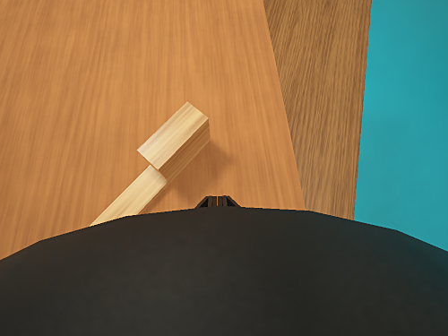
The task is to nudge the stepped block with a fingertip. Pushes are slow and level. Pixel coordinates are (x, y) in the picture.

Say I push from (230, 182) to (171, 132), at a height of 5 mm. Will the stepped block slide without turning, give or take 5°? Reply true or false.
false
